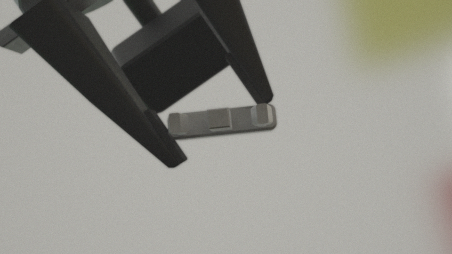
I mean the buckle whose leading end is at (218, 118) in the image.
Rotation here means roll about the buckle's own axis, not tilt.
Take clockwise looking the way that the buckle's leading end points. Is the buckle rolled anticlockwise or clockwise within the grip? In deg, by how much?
29° anticlockwise
